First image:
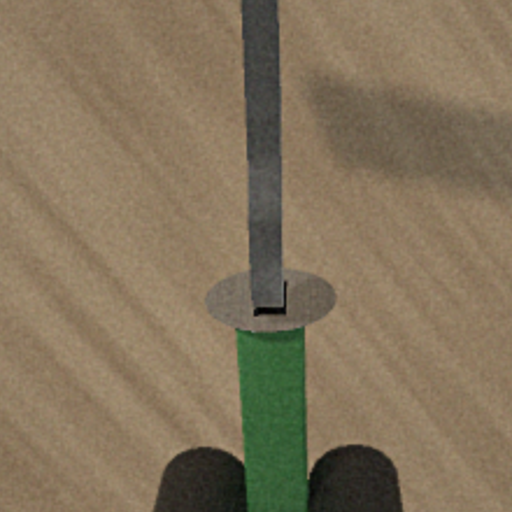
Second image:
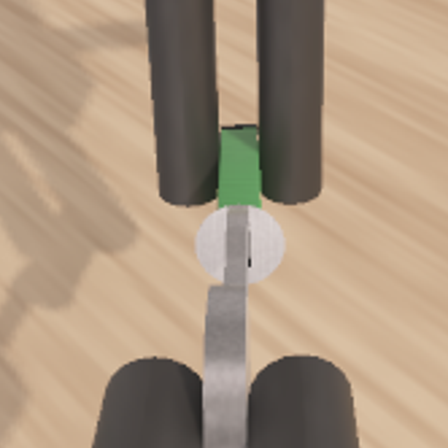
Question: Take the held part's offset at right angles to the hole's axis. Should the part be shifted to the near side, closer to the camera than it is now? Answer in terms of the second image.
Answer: No
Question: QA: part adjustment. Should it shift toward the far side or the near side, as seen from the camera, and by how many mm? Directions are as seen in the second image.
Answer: Far side, 5.1 mm
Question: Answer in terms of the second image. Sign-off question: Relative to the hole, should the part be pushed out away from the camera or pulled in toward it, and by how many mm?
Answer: Out away from the camera, 5.1 mm
